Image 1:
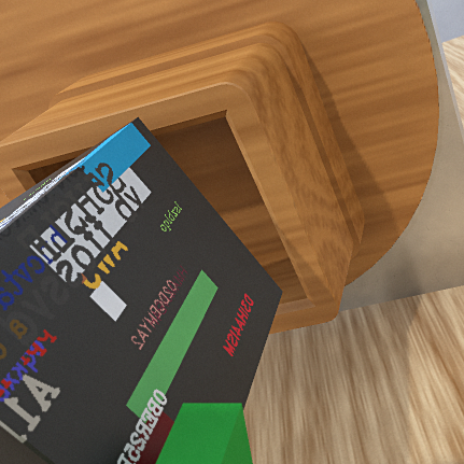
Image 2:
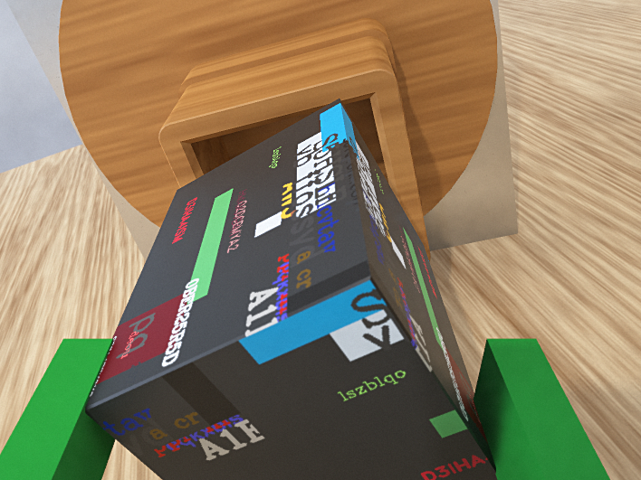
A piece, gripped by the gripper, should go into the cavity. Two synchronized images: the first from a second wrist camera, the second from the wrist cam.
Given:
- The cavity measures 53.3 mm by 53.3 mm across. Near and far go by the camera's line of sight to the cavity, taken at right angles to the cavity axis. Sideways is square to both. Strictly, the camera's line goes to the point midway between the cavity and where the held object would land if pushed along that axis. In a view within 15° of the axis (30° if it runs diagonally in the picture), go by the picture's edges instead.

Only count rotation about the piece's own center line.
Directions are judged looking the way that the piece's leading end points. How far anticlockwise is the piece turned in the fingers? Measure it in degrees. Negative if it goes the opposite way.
31
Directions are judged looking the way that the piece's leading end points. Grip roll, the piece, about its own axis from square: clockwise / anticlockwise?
anticlockwise
